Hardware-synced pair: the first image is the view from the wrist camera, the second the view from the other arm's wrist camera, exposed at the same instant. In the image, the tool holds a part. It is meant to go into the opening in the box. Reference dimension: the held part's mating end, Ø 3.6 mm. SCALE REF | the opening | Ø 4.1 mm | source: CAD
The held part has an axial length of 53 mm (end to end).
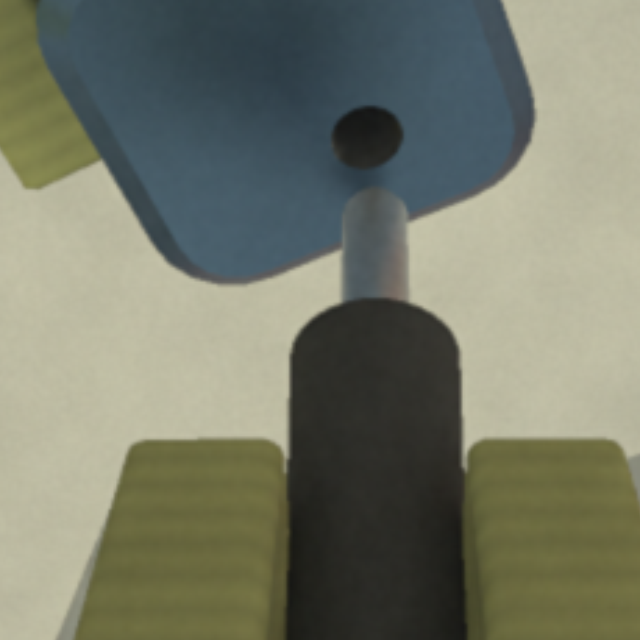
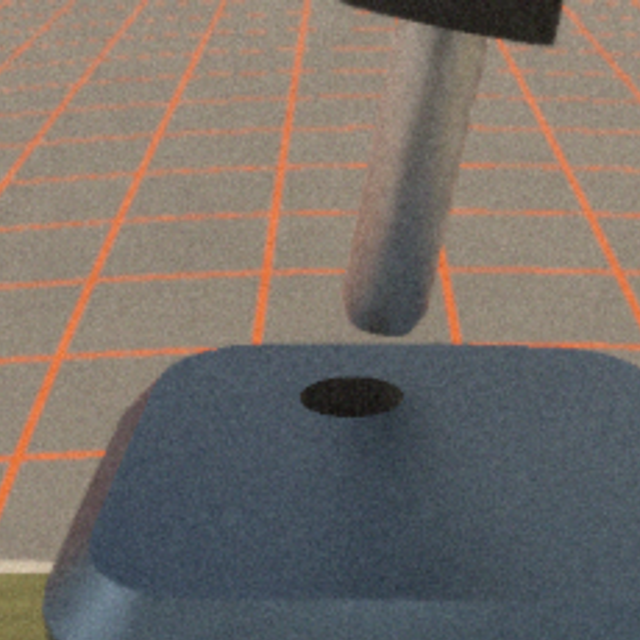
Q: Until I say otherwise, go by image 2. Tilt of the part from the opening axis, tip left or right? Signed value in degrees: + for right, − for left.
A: -11.0

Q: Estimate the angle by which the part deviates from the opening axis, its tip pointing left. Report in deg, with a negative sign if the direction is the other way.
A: 11.0

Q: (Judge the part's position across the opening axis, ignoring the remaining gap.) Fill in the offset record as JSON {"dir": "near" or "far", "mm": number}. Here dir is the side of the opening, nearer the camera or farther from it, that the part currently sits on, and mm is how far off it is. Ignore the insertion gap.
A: {"dir": "far", "mm": 3}

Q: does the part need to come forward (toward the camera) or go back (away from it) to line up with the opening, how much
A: forward, 3 mm

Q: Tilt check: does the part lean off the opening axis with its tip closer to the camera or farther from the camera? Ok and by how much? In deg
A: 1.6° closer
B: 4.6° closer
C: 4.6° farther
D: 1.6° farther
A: A
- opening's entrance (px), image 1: (367, 137)
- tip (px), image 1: (375, 205)
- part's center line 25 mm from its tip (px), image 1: (375, 562)
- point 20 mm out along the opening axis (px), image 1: (442, 354)
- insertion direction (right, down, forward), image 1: [-0.17, -0.74, 0.65]
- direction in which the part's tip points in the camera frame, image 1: [-0.01, -0.81, 0.59]
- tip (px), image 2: (379, 325)
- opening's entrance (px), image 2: (351, 396)
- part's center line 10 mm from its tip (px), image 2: (430, 88)
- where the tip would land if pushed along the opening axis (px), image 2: (379, 365)
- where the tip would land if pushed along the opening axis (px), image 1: (369, 189)
